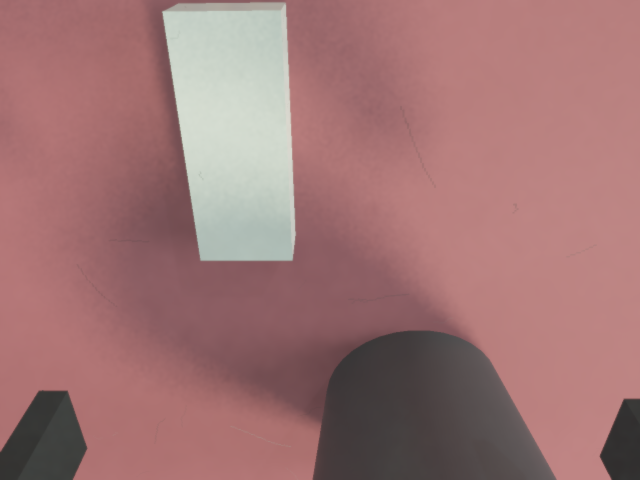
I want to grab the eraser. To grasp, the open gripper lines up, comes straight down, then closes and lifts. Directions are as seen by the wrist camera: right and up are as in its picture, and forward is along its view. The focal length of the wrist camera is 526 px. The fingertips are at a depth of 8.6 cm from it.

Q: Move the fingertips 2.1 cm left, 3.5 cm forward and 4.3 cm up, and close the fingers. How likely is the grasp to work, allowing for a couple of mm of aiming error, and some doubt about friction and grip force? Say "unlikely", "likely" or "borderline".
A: likely
